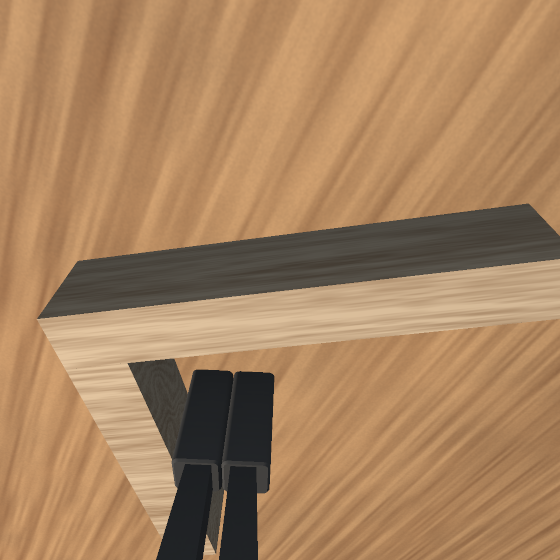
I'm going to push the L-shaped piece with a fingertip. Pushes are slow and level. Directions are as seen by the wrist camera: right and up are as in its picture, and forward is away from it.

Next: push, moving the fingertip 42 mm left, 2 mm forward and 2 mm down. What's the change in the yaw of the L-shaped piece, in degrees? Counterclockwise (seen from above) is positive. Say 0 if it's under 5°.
0
